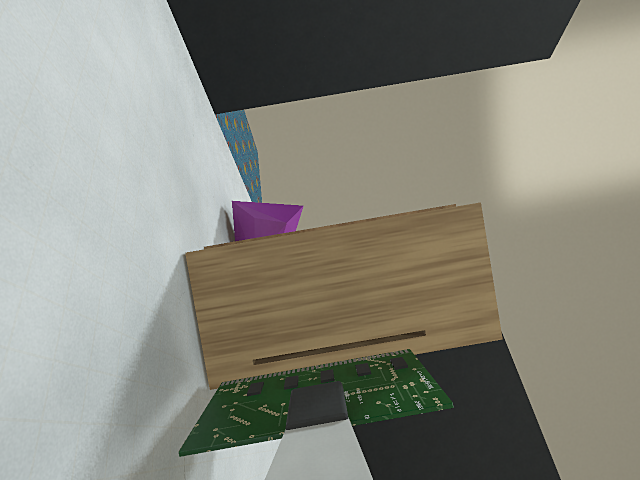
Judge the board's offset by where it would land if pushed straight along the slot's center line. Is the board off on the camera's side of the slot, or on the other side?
the other side
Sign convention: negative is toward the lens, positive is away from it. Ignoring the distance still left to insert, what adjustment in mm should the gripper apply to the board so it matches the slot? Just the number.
-2
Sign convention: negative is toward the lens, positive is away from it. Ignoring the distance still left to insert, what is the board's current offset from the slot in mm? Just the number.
2
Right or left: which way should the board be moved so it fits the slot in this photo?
right
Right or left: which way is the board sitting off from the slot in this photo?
left
